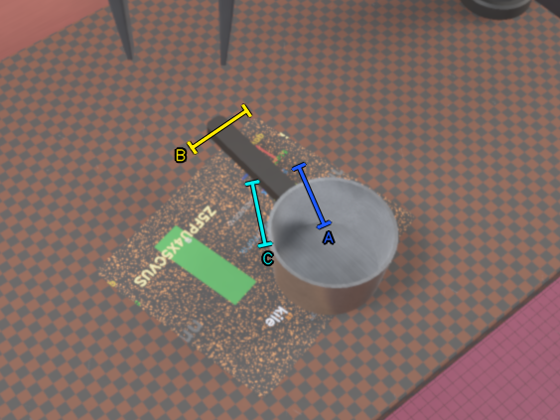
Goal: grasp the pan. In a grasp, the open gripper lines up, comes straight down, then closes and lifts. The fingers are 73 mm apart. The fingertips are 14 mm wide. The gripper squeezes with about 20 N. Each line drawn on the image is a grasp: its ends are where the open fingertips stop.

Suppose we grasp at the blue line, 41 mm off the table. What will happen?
It's held firmly, and lifts cleanly.
